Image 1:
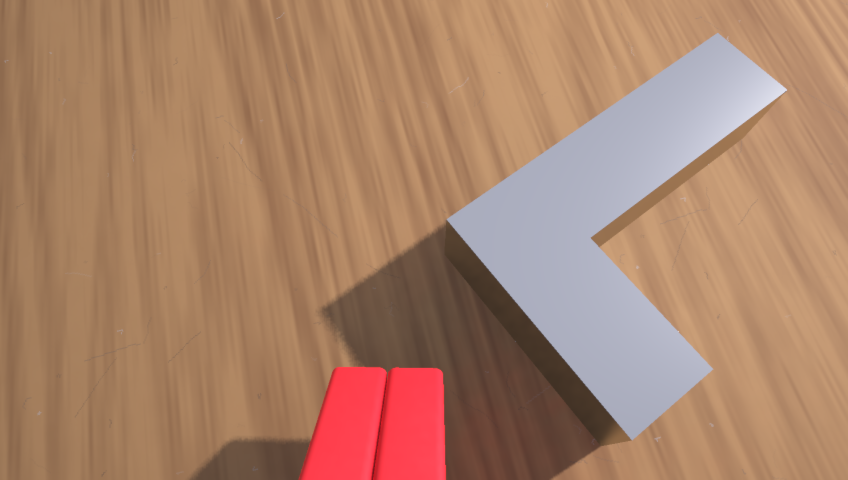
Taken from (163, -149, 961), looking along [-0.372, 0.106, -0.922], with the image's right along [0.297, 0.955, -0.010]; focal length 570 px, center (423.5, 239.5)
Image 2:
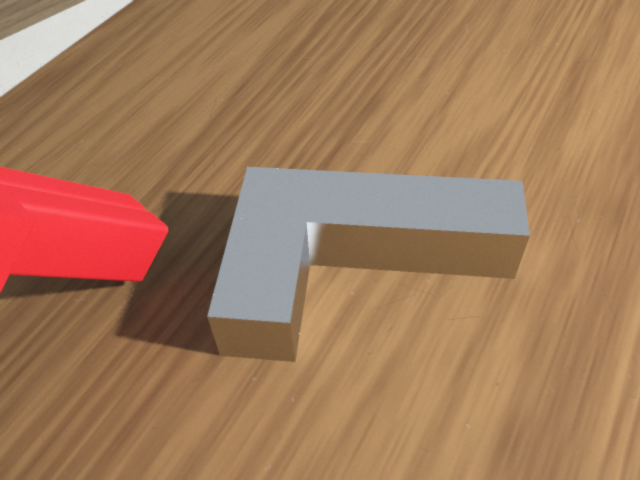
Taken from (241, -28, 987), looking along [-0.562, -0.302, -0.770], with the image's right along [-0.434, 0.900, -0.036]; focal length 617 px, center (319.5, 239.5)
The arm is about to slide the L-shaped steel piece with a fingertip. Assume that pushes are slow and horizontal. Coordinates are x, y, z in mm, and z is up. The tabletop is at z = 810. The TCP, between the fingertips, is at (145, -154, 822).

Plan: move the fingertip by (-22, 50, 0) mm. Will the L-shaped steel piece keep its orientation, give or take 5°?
Yes.
